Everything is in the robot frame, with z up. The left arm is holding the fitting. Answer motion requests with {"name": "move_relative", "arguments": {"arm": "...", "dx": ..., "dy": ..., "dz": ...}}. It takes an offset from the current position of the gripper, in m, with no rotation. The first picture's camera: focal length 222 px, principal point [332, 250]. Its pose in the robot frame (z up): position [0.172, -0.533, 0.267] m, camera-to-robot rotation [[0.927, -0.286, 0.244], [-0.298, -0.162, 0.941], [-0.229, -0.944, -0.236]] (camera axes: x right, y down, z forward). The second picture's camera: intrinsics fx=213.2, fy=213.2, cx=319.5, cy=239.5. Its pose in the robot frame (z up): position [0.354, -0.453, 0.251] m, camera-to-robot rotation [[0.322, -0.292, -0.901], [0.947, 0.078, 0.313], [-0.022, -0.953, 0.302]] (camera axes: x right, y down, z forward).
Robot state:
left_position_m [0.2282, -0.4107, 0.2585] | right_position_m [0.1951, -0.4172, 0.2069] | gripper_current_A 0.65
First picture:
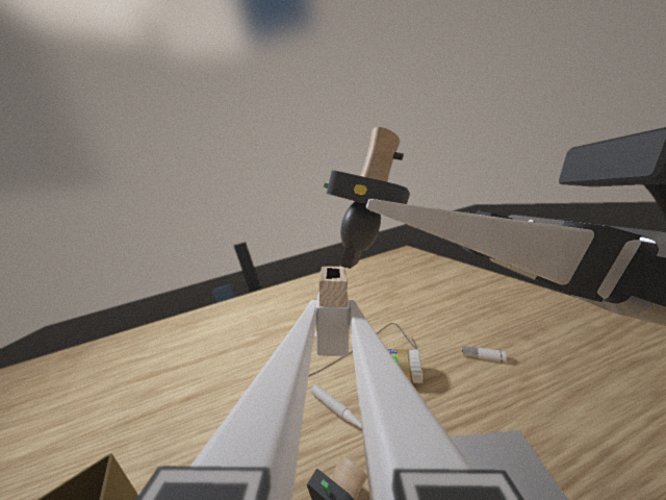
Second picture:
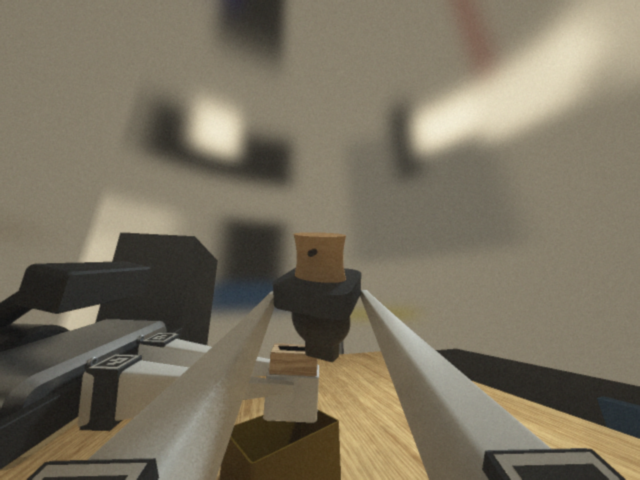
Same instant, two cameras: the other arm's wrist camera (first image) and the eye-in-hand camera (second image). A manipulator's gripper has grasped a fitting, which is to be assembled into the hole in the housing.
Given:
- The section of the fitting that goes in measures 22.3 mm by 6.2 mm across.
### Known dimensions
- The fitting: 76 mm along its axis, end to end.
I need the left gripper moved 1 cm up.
{"name": "move_relative", "arguments": {"arm": "left", "dx": 0.0000, "dy": 0.0000, "dz": 0.0100}}
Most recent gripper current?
0.65 A
